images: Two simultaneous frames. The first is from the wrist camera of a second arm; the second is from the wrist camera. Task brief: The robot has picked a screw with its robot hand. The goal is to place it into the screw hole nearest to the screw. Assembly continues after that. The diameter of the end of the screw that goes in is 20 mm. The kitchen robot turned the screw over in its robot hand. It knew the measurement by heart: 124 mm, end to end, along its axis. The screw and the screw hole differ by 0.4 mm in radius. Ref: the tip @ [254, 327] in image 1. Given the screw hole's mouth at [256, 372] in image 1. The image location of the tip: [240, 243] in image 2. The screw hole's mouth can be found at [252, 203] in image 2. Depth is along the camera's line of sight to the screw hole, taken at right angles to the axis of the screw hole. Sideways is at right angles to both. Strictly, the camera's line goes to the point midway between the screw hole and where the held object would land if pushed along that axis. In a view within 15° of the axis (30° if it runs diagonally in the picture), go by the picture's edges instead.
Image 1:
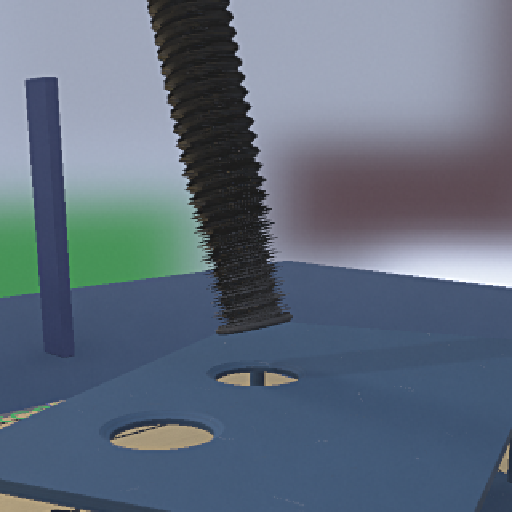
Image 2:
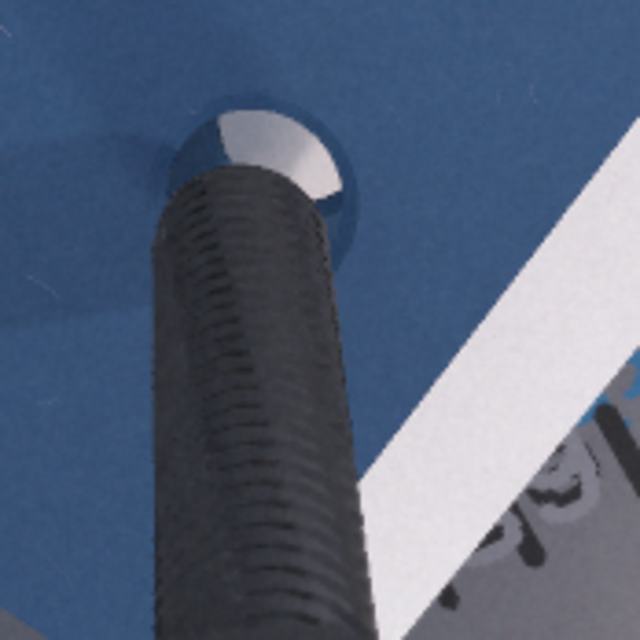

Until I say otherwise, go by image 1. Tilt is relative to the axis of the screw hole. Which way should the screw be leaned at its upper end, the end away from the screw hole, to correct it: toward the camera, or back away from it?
Toward the camera

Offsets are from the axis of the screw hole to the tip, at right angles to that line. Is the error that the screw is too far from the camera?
Yes

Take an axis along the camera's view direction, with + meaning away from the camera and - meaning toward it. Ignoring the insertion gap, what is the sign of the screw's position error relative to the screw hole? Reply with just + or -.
+
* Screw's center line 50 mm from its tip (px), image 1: [212, 122]
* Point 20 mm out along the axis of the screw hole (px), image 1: [256, 291]
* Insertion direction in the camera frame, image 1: [0.01, 0.97, 0.26]
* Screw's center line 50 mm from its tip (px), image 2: [255, 471]
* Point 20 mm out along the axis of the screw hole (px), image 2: [227, 249]
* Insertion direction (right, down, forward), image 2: [0.12, -0.48, 0.87]
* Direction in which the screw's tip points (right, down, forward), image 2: [-0.05, -0.63, 0.77]
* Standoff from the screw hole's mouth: 10.8 mm
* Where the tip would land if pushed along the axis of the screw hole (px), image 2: [253, 219]
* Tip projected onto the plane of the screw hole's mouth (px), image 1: [255, 370]

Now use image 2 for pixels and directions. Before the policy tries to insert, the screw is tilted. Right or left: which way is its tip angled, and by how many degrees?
Left, 13 degrees

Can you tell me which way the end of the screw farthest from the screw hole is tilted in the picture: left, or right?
Right

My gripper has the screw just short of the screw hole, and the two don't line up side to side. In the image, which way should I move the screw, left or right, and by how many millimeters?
Left, 0.9 mm

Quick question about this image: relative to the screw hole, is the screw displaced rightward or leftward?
It's displaced rightward.
